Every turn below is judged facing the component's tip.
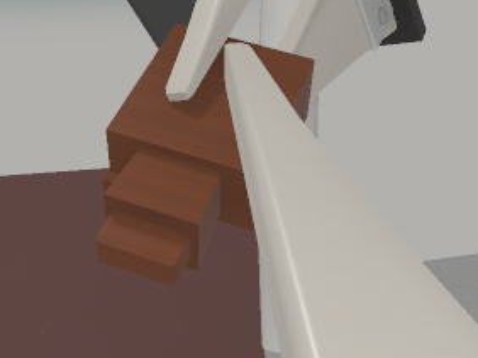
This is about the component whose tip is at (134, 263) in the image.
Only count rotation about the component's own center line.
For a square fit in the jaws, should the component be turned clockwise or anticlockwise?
anticlockwise
